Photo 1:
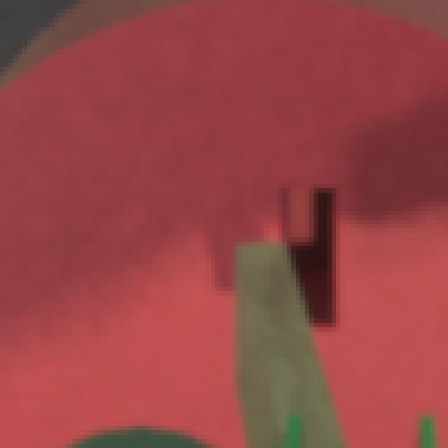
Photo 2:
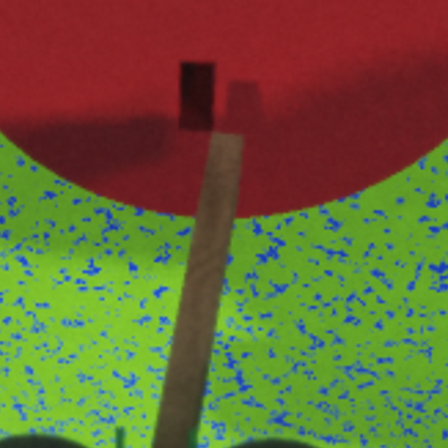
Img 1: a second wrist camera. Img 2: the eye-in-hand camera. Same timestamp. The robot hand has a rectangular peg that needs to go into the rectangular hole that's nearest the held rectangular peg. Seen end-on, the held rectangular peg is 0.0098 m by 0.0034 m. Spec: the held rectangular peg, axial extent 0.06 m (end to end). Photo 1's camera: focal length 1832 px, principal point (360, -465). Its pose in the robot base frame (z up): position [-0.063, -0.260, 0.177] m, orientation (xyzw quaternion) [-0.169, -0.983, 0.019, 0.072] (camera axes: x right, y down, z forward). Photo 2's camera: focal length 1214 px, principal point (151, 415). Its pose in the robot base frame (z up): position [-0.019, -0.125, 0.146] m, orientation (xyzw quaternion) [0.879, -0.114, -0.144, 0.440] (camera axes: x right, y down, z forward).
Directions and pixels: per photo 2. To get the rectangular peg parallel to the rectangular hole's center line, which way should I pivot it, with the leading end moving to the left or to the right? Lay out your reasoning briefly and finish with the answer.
Leading end at (225, 167)
30 mm back along its center line: (187, 375)
If it were straight, that would be at (230, 378)
The difference has a component of 42.9 px to the left
At about 10.19 px/mm, that's 42.9 / 10.19 = 4.2 mm
Its rear end leans asin(4.2 / 30) = 8° that way, so its leading end points to the right
Answer: left
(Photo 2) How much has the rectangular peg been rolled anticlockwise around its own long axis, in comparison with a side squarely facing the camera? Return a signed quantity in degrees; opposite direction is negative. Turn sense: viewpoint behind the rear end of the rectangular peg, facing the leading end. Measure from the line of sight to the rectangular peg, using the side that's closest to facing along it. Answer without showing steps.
4
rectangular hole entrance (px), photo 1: (308, 257)
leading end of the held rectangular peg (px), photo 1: (259, 312)
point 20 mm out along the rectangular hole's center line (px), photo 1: (299, 357)
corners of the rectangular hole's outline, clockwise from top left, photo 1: (282, 189), (334, 189), (334, 326), (282, 326)
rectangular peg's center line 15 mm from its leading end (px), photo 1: (279, 398)
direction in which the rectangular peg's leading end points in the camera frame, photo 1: [-0.14, 0.06, 0.99]
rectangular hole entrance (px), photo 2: (197, 98)
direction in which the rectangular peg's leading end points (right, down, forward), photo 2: [0.16, -0.80, 0.57]
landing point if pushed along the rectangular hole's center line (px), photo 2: (223, 98)
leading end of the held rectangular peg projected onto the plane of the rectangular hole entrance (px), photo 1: (267, 258)
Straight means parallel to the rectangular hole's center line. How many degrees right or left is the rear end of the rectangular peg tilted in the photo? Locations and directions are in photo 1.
8° right.
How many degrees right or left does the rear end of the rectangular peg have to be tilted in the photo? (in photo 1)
8° left.
